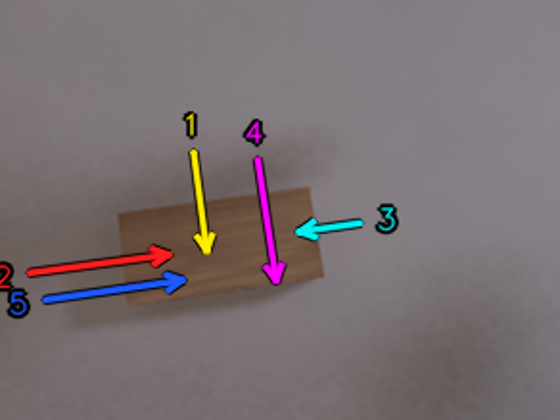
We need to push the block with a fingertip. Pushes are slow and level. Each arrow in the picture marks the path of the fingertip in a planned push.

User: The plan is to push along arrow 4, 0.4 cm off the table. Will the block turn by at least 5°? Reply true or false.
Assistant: true

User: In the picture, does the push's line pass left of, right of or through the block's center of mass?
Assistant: Right of it

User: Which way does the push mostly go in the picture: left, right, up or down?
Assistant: down
